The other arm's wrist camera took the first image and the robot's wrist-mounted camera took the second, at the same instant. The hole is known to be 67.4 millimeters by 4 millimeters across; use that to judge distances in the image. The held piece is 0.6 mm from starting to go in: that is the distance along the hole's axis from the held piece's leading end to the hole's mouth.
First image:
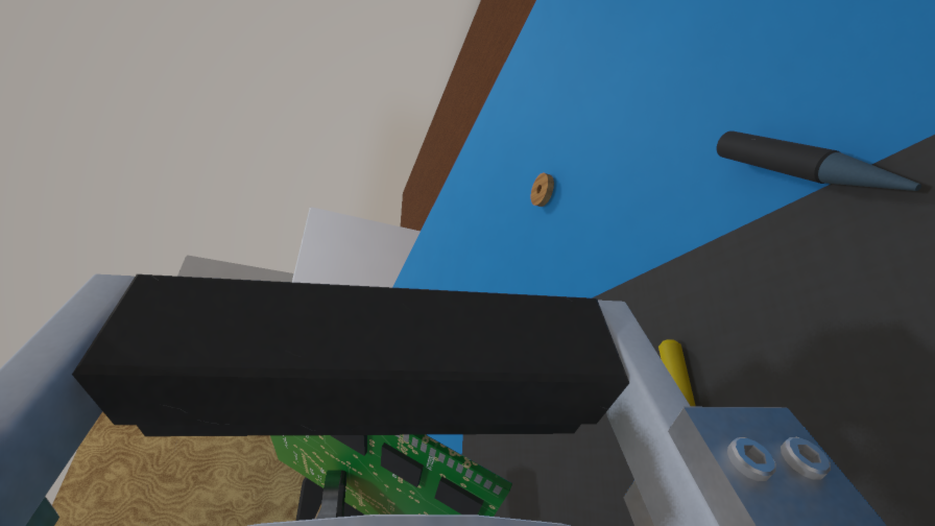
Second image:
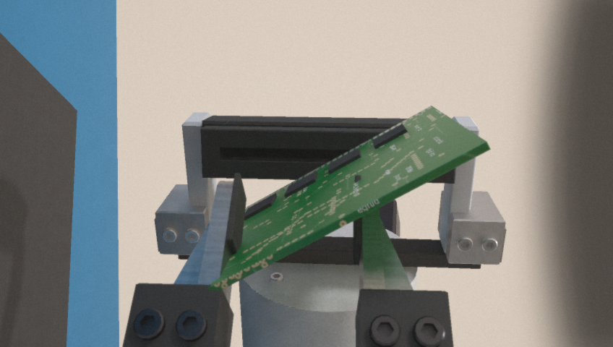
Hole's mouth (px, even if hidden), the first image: (380, 397)
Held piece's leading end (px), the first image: (364, 403)
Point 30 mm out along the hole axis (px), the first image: (376, 457)
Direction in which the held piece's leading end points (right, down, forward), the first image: [0.16, -0.72, -0.68]
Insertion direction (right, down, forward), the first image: [0.17, -0.72, -0.67]
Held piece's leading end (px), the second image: (337, 159)
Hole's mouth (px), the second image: (327, 156)
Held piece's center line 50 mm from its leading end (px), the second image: (332, 203)
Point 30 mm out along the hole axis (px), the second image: (323, 178)
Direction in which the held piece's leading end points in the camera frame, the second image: [0.07, -0.22, 0.97]
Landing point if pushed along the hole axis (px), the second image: (337, 159)
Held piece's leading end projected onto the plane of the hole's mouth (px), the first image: (364, 402)
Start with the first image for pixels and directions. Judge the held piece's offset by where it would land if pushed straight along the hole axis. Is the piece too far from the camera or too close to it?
Too close to the camera, by 0.9 mm.
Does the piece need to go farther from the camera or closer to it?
Farther from the camera, by 0.9 mm.
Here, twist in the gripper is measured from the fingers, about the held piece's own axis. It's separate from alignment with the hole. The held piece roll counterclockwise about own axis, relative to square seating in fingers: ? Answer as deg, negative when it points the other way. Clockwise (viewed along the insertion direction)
+30.4
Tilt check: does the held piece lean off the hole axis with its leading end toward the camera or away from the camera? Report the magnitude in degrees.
0.0 deg
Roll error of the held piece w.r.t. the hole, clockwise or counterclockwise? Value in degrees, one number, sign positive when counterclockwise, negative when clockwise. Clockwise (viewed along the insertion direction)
+30.5
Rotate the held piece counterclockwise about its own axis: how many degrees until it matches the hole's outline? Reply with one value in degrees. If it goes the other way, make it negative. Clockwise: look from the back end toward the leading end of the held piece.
-30.5
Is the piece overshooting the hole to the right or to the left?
left
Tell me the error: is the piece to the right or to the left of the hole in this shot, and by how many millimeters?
To the left, 3.2 millimeters
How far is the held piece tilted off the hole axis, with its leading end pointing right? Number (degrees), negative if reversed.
-0.6
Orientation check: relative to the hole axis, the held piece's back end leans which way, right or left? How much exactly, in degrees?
Right, 0.6 deg
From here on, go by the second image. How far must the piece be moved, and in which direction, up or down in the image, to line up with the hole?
1.0 mm up
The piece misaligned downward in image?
Yes
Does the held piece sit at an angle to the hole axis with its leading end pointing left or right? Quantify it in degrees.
Right, 0.6 deg
